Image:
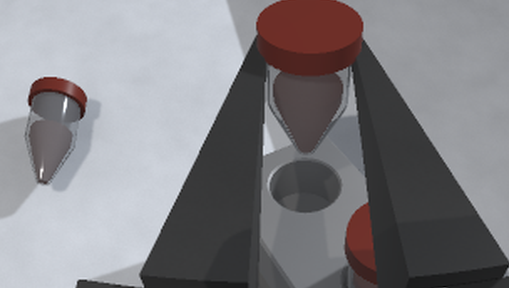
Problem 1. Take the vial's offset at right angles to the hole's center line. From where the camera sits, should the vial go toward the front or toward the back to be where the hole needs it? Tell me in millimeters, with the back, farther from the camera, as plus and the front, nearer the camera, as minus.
+12.0 mm

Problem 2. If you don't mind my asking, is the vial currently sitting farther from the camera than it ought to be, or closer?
closer
